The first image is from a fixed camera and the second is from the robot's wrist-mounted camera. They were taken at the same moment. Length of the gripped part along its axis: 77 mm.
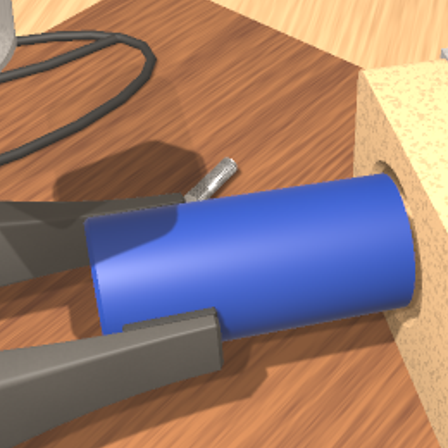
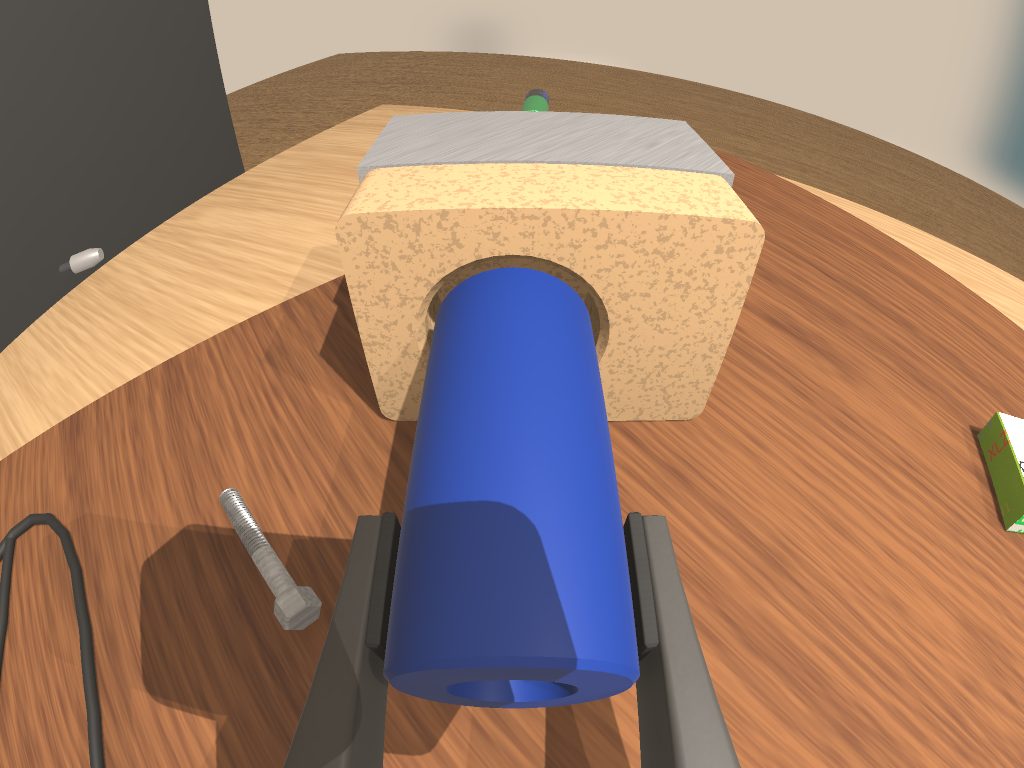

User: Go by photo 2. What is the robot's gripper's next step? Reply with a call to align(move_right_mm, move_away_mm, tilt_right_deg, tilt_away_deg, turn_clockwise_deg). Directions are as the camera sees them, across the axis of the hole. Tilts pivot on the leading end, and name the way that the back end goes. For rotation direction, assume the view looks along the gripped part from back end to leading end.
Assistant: align(-0.1, 1.6, 0, 1, 0)
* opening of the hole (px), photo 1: (393, 244)
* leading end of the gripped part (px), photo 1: (392, 240)
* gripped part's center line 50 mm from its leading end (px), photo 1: (206, 272)
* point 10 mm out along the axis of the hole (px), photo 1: (357, 251)
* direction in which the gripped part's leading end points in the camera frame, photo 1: [0.95, -0.17, 0.26]
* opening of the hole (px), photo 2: (512, 337)
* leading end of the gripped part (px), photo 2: (513, 333)
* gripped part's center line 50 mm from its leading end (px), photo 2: (512, 528)
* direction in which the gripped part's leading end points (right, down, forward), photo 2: [0.00, -0.71, 0.70]
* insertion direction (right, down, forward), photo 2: [0.00, -0.72, 0.69]
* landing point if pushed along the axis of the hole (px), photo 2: (513, 332)
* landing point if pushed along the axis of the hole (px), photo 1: (393, 240)
